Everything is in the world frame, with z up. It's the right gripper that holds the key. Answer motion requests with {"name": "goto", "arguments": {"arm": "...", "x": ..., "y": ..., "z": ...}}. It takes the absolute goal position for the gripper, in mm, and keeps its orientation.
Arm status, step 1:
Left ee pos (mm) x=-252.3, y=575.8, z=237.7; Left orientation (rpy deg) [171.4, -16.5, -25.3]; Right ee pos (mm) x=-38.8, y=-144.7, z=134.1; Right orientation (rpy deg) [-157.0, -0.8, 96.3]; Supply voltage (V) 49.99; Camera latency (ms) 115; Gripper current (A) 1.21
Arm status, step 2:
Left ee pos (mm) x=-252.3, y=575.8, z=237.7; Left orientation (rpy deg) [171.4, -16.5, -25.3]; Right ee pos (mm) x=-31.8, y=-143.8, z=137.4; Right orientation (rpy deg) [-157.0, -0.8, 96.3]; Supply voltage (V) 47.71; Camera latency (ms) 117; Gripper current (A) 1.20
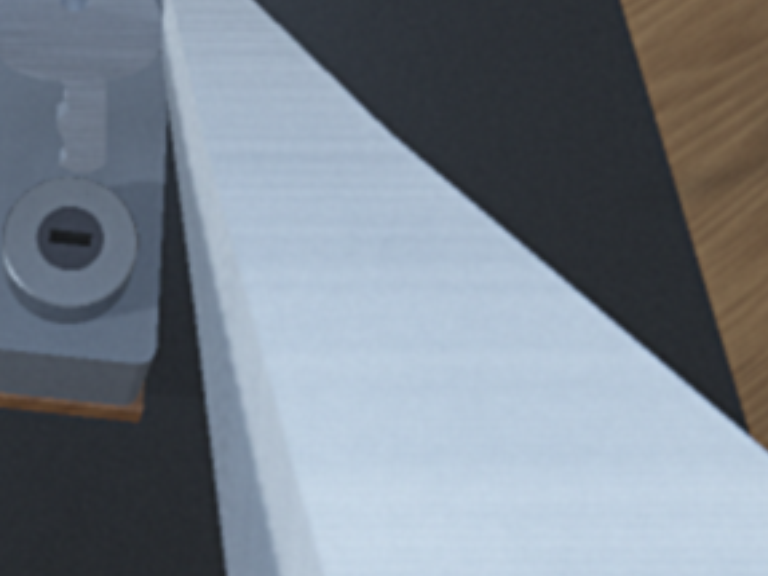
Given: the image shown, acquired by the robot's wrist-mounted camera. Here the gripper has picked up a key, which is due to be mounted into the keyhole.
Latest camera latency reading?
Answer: 117 ms
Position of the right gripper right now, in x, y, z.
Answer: x=-31.8, y=-143.8, z=137.4
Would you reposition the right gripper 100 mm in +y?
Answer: {"name": "goto", "arguments": {"arm": "right", "x": -31.8, "y": -43.8, "z": 137.4}}
